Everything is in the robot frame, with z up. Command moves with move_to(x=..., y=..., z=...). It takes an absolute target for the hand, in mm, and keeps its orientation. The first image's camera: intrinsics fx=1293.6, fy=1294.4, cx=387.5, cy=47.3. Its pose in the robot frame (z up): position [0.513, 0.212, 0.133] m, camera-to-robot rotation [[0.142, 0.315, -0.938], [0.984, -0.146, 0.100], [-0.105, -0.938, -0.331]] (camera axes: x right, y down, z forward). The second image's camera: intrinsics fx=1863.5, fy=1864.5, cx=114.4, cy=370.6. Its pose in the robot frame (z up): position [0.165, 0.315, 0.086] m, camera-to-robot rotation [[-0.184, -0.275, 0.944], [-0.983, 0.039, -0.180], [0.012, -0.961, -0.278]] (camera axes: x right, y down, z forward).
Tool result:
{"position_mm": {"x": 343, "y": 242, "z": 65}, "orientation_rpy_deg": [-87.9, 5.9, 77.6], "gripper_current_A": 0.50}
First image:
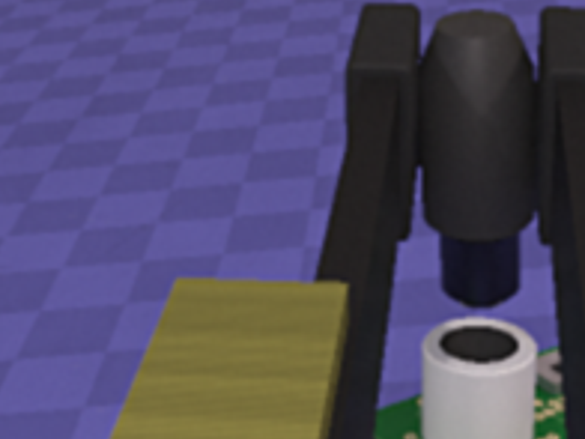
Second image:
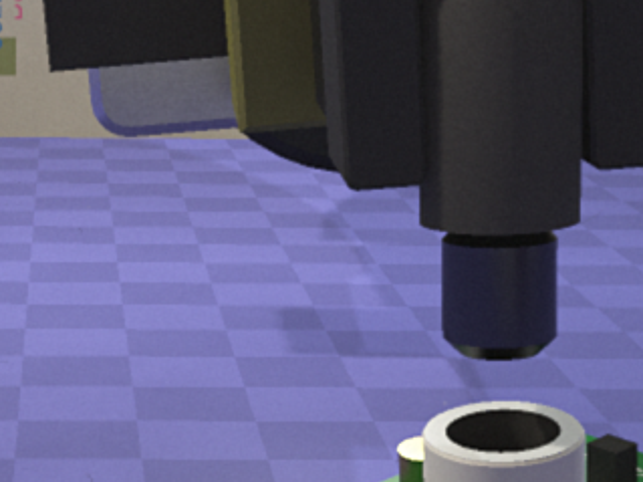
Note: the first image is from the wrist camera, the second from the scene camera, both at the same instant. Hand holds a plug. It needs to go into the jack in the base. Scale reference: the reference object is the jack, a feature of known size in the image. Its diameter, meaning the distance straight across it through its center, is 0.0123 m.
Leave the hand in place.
move_to(x=343, y=242, z=65)
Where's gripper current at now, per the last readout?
0.50 A
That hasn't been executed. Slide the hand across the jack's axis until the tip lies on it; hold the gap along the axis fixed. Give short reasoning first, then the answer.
Now at {"x": 343, "y": 242, "z": 65}
Move by {"x": -1, "y": 0, "z": 0}
x: 343 - 1 = 342
y: 242 + 0 = 242
z: 65 + 0 = 65
=> move_to(x=342, y=242, z=65)
